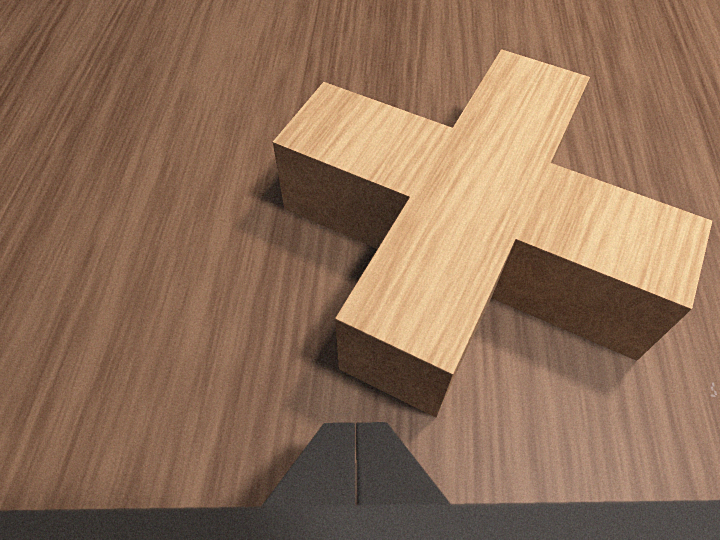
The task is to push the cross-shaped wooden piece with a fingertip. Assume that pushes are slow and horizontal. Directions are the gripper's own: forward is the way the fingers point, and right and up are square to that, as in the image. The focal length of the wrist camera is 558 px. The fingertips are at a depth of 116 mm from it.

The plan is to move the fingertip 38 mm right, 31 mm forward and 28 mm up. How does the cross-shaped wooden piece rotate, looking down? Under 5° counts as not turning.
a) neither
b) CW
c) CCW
c

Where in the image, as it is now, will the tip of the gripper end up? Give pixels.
(508, 259)

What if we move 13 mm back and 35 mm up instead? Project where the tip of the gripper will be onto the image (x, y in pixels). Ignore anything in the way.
(354, 288)

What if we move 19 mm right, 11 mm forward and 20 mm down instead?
(436, 475)
